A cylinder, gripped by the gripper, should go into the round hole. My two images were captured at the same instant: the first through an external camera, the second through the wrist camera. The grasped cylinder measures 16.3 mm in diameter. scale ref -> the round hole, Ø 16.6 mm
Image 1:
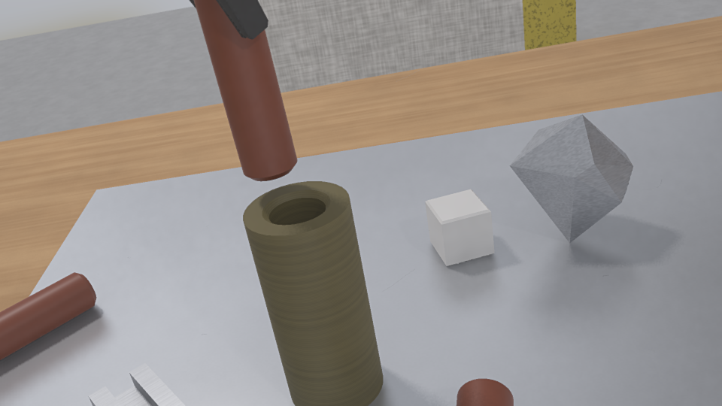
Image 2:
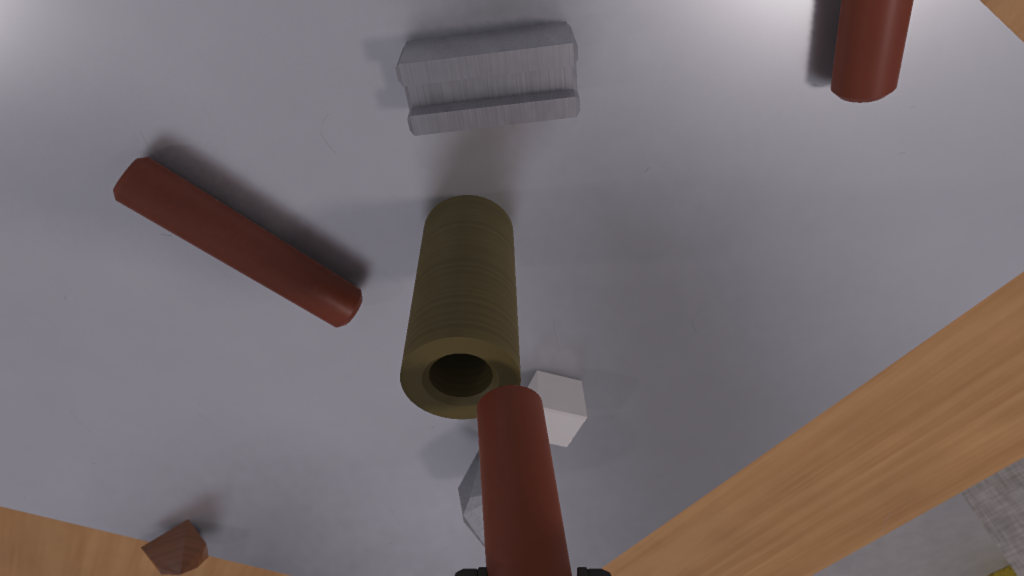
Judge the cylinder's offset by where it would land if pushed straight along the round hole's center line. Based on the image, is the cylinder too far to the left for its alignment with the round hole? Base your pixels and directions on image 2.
No
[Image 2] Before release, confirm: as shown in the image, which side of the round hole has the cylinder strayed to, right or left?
Right
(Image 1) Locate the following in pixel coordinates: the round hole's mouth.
(296, 206)
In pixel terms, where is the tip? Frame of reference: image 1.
(272, 172)
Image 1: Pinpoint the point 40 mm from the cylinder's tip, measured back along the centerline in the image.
(236, 39)
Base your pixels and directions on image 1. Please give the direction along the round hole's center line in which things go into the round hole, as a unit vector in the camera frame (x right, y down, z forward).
[0.16, 0.87, 0.47]
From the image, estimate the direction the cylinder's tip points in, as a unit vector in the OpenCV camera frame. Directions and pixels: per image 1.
[0.19, 0.89, 0.42]
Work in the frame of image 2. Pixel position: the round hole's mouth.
(460, 380)
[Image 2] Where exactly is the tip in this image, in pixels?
(509, 401)
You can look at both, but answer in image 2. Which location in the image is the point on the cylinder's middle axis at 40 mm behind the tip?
(527, 558)
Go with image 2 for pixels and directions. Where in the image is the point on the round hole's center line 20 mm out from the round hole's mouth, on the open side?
(457, 445)
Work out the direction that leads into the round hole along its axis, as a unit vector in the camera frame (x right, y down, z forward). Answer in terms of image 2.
[-0.02, -0.62, 0.78]
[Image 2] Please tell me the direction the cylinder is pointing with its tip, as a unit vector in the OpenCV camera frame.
[-0.09, -0.62, 0.78]
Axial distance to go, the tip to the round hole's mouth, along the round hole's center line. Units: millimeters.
7.0 mm
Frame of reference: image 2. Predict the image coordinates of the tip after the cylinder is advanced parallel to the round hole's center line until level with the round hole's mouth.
(508, 380)
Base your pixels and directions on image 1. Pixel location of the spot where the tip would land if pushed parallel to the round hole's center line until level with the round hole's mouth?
(277, 193)
